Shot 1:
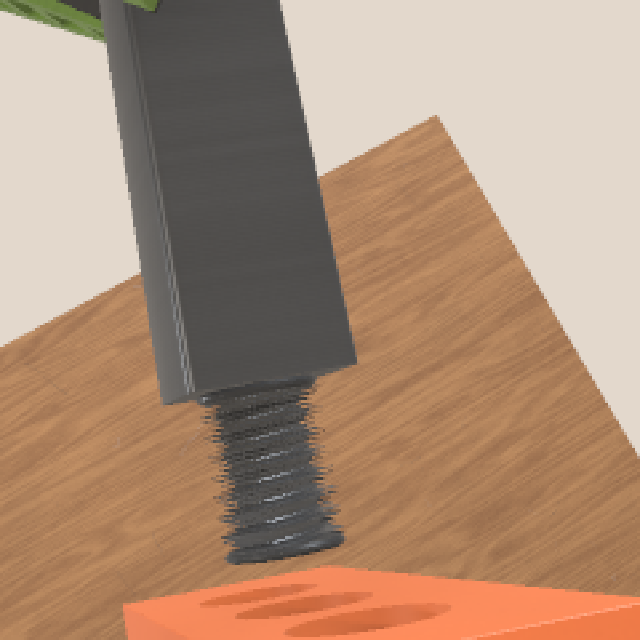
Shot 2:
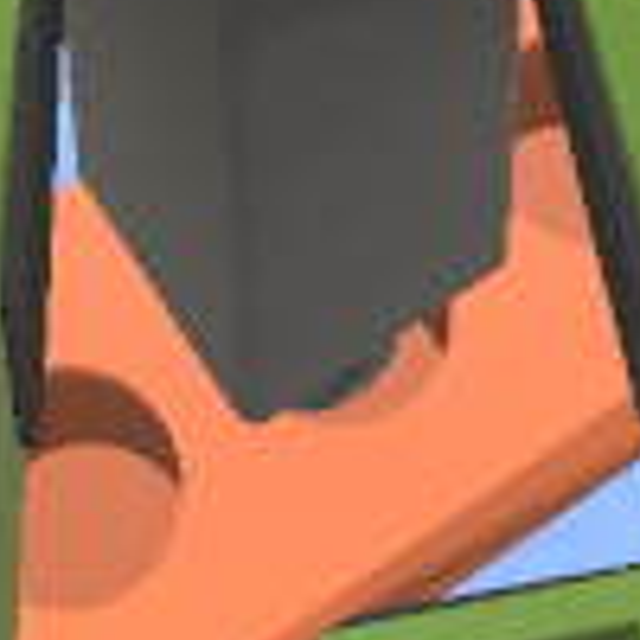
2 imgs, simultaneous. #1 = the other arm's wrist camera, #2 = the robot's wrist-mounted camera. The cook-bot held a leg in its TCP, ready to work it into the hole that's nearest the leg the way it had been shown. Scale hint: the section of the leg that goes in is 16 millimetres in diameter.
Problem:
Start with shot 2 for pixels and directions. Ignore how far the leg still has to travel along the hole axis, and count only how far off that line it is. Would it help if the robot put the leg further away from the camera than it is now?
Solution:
Yes

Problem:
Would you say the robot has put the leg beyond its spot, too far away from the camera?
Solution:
No

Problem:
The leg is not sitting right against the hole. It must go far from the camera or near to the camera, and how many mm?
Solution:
Far from the camera, by 1.9 mm.

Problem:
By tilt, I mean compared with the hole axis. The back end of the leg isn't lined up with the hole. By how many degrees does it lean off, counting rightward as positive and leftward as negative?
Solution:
+1.7°

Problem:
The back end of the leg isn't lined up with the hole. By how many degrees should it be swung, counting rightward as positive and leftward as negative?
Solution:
-1.7°

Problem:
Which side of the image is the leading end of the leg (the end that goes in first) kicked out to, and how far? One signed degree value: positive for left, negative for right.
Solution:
1.7°

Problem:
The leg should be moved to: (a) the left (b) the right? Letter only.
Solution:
b
